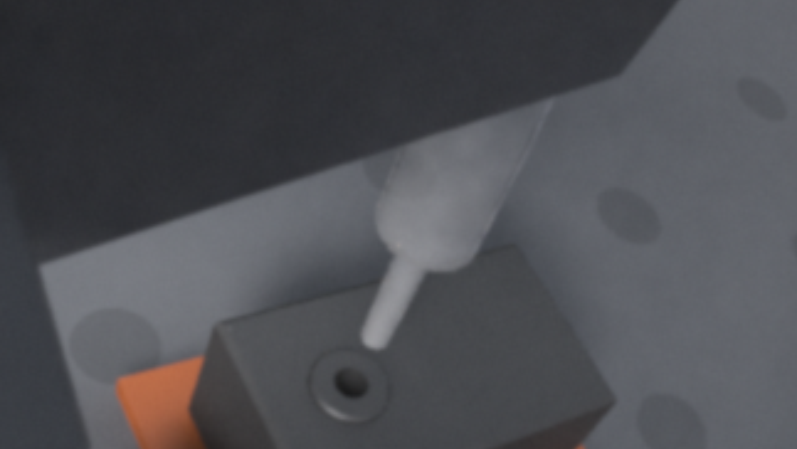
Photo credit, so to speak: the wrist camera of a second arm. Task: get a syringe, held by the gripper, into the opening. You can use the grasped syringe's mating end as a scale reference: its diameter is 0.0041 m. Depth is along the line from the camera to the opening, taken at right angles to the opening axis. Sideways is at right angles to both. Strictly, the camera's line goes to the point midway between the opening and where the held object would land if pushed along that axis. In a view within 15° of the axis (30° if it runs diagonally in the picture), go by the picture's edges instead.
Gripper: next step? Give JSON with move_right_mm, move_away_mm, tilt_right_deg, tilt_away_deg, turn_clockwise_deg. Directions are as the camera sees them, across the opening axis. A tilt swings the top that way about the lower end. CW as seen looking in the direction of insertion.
{"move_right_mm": 0.0, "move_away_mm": -0.1, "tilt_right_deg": 0, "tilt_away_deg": 0, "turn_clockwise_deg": 0}
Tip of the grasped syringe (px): [374, 337]
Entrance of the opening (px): [351, 382]
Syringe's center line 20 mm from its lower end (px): [426, 229]
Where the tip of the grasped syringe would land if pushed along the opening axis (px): [351, 382]
